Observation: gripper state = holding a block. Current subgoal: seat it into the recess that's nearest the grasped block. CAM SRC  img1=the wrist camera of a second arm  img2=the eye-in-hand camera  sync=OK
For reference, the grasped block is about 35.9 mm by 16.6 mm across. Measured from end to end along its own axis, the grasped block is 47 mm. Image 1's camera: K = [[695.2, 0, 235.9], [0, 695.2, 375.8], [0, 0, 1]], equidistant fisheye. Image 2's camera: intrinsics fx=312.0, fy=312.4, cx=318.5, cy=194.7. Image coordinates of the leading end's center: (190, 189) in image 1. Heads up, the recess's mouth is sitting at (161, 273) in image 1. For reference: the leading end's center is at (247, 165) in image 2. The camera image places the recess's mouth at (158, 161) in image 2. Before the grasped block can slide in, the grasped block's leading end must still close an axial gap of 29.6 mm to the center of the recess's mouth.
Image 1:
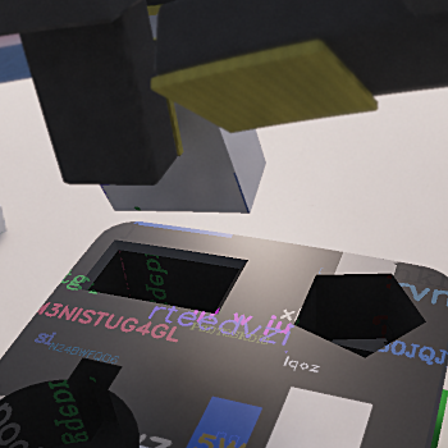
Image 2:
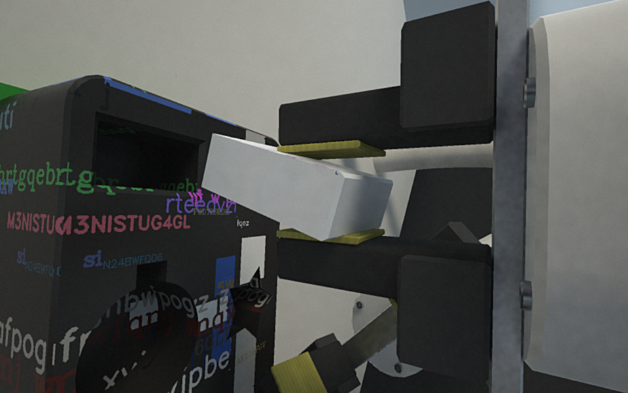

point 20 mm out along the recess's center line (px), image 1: (150, 214)
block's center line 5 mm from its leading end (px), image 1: (184, 175)
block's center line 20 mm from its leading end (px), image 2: (291, 180)
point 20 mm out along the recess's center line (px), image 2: (199, 159)
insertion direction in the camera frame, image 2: [-0.90, -0.02, 0.44]
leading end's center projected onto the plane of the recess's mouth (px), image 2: (187, 167)
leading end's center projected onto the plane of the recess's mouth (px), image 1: (203, 281)

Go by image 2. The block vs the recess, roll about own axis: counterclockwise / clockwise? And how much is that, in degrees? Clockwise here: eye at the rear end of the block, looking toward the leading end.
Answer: 3° counterclockwise

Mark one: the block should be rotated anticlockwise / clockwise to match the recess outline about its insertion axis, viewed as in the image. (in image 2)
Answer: clockwise

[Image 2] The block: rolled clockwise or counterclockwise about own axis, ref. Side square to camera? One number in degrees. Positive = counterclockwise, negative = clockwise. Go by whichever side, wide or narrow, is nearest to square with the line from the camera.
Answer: 9

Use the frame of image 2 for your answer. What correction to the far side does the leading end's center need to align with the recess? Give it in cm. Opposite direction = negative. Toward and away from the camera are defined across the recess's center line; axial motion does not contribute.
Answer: -1.2

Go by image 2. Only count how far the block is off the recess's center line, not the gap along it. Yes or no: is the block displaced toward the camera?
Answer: No

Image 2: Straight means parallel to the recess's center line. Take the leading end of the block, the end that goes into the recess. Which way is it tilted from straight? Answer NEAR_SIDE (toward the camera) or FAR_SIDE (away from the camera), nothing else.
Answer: FAR_SIDE

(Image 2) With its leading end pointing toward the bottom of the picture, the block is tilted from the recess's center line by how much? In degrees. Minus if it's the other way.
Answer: -15
